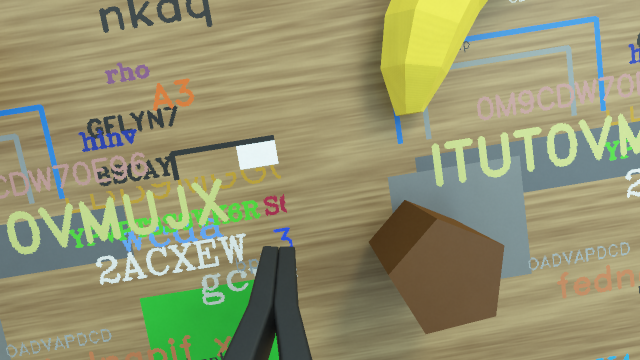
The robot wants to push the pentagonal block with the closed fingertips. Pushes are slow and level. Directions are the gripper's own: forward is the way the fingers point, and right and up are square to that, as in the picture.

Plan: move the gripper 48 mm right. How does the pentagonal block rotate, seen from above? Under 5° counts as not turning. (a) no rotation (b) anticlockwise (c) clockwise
a

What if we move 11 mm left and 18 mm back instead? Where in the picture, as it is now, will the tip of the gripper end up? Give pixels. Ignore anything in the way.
(242, 310)

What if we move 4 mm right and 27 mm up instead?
(290, 211)

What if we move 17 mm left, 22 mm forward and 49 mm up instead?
(226, 113)

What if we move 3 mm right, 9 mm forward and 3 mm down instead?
(290, 250)
